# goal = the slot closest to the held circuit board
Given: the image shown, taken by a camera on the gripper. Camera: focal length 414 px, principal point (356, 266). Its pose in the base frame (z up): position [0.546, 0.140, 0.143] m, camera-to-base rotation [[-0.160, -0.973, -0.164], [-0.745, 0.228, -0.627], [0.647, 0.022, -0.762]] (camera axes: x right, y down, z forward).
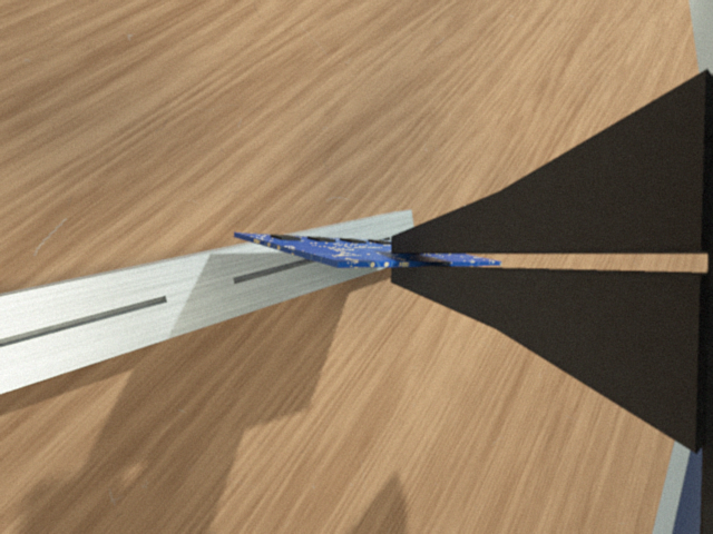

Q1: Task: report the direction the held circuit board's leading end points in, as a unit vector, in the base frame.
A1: [0.17, 0.01, -0.99]

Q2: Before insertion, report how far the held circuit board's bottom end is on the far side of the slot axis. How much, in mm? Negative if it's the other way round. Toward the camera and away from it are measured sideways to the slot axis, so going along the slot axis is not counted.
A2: -2.6

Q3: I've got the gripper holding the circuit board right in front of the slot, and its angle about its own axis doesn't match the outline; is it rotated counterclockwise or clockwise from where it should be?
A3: It's rotated 13° clockwise from where it should be.

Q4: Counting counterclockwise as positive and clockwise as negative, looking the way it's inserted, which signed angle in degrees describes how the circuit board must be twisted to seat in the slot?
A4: 13°

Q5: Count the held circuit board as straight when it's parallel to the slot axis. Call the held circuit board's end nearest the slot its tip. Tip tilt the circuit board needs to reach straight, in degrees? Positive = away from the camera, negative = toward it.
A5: +2°

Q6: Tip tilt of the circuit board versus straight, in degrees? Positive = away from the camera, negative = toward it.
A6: -2°

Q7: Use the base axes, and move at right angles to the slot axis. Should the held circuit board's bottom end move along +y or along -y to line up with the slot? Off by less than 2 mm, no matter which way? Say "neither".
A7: neither

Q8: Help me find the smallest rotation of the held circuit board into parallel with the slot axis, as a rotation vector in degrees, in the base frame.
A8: [0, 10, 0]

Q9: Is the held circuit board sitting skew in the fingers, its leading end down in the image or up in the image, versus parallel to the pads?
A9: Up

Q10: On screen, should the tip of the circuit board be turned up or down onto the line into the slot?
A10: down
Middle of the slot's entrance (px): (323, 257)
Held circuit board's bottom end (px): (326, 239)
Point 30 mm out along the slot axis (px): (376, 257)
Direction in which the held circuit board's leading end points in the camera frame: [-0.67, -0.19, 0.72]
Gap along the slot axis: 5.8 mm
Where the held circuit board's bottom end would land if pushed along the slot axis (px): (317, 239)
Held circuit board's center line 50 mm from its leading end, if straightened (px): (431, 233)
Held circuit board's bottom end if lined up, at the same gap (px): (332, 257)
